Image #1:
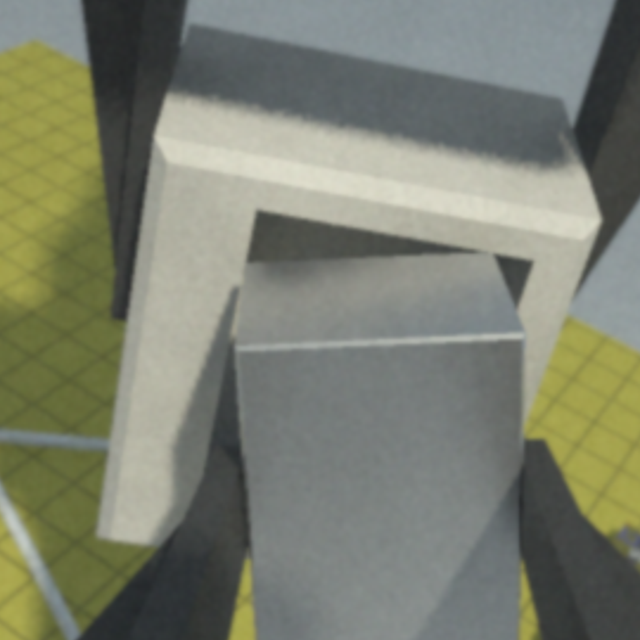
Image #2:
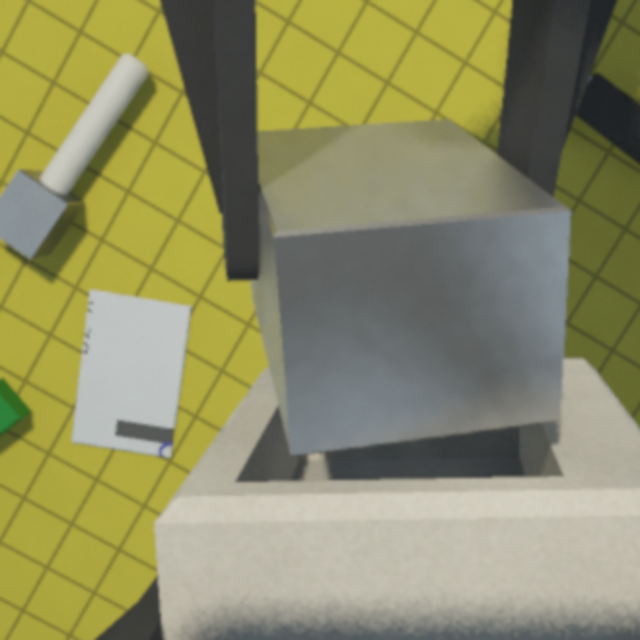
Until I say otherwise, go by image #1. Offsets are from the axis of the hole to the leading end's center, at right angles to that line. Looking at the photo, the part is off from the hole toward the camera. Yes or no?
Yes
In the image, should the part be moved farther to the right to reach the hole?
No
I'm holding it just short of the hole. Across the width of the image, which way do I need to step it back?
To the left.
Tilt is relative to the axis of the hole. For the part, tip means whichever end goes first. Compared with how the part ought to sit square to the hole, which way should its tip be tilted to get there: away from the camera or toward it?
Toward it
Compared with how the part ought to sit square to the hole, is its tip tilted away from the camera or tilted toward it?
Away from the camera
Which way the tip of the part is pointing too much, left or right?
It points too much to the left.
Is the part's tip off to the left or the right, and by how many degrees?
The left, 3°
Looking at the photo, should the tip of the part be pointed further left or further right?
It should be pointed further right.
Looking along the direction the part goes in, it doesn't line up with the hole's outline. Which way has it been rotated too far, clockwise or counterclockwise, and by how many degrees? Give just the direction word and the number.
counterclockwise 14
